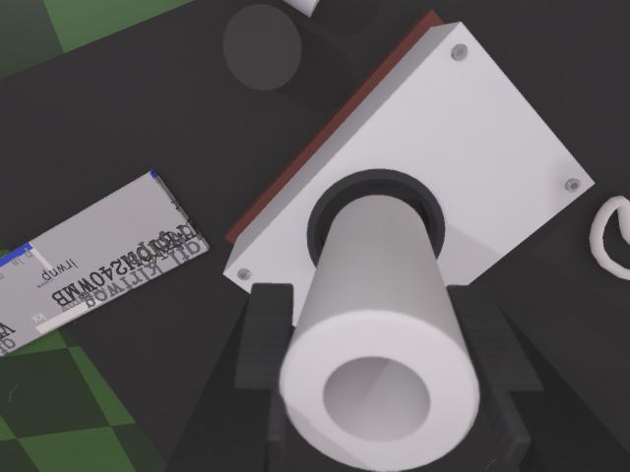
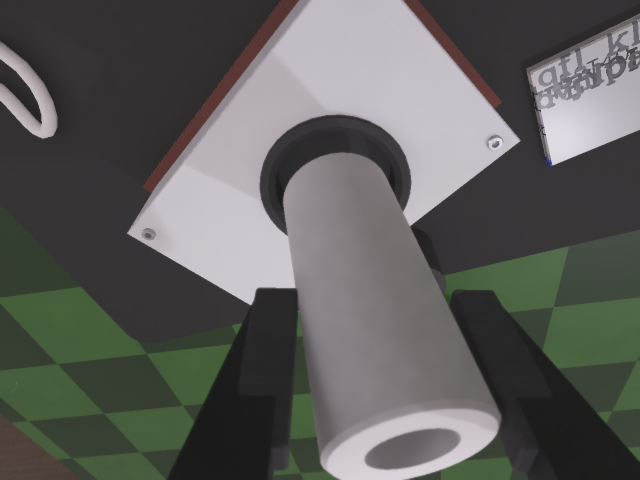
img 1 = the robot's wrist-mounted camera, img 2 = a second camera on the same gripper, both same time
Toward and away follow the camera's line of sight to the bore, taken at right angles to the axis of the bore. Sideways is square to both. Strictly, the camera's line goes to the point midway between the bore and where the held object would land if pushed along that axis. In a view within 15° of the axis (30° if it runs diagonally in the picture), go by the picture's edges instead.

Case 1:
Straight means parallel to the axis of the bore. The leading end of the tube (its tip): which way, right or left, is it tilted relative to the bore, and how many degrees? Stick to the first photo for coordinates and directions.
Right, 6°

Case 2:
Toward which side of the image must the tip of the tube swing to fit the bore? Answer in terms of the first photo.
Left

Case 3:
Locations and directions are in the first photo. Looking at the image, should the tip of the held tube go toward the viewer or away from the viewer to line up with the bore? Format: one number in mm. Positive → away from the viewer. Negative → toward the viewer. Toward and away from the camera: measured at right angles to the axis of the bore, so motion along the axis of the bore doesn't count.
0.4

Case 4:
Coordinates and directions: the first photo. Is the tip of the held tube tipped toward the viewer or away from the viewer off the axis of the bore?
Away

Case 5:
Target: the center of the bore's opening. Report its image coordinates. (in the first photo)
(375, 237)

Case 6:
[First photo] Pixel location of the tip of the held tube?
(376, 242)

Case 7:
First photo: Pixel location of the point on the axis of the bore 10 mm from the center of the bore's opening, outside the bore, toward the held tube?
(380, 251)

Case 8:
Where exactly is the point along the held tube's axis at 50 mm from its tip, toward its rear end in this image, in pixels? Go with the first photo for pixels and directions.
(376, 325)

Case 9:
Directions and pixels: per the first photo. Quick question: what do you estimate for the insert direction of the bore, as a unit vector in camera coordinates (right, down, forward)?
[0.00, -0.42, 0.91]

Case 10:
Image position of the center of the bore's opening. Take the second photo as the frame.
(335, 191)

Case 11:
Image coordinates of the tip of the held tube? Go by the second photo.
(336, 199)

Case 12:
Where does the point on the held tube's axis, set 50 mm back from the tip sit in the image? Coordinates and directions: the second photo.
(379, 340)

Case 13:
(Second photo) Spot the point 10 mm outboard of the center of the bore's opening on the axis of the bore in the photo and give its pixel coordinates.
(336, 209)

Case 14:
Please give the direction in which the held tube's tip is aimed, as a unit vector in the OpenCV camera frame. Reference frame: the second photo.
[-0.15, -0.67, 0.73]

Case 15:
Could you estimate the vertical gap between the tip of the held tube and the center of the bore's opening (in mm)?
4.3 mm

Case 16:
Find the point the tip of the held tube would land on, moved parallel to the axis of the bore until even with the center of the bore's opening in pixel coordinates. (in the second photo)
(335, 192)

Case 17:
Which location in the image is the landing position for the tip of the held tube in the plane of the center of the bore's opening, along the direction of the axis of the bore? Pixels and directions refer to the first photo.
(375, 237)

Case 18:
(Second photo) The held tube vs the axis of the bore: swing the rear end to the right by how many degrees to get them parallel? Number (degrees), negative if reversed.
-8

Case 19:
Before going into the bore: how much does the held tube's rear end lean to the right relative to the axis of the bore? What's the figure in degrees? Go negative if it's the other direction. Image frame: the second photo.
8
